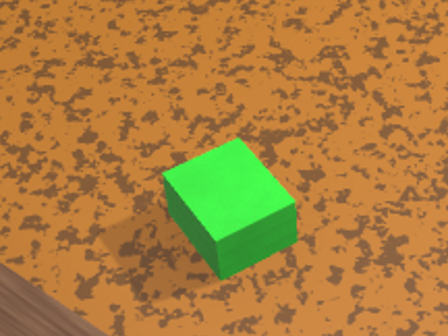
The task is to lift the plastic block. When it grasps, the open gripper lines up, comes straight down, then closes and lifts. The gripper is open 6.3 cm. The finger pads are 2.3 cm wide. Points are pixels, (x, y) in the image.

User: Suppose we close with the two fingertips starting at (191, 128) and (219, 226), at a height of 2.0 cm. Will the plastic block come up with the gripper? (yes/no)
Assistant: no
